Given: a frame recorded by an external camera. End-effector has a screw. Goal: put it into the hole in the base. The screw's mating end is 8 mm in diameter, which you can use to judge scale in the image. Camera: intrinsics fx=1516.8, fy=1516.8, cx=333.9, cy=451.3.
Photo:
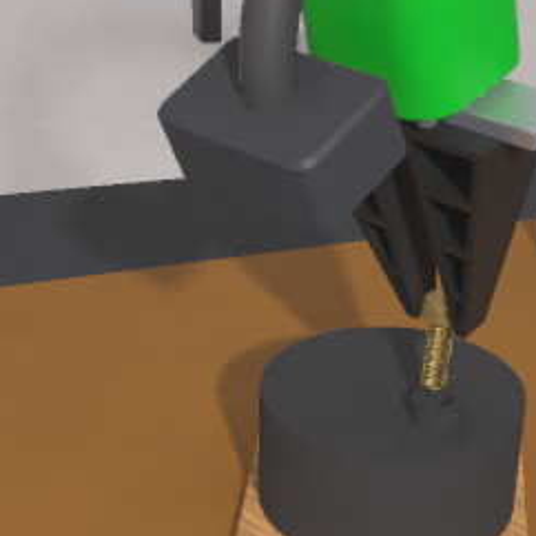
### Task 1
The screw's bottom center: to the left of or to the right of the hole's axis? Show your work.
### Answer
Bottom at (432, 383), hole at (439, 398)
Gap along the axis ≈ 1.8 mm
Pushed straight in, it lands at (431, 388)
Its miss has a component of 8.3 px left
Scale that way ≈ 3.17 px/mm
Offset = 8.3 / 3.17 = 2.6 mm
=> Left

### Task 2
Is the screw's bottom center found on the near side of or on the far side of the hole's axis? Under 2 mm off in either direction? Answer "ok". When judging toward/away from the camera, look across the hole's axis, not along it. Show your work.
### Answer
Bottom at (432, 383), hole at (439, 398)
Gap along the axis ≈ 1.8 mm
Pushed straight in, it lands at (431, 388)
Its miss has a component of 9.5 px to the far side
Scale that way ≈ 1.56 px/mm
Offset = 9.5 / 1.56 = 6.1 mm
=> Far side

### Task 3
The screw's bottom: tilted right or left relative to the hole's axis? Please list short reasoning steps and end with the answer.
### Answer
Bottom at (432, 383)
20 mm back along its center line: (442, 327)
If it were straight, that would be at (436, 327)
The difference has a component of 5.6 px right
At about 3.23 px/mm, that's 5.6 / 3.23 = 1.7 mm
Its upper end leans asin(1.7 / 20) = 5° that way, so its bottom points left
=> Left

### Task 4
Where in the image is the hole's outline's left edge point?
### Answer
(425, 397)

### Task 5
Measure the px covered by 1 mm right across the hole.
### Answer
3.2

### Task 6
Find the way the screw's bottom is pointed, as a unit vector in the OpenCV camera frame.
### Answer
[-0.12, 0.84, 0.53]

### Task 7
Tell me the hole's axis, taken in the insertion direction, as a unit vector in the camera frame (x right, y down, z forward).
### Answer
[-0.04, 0.85, 0.53]
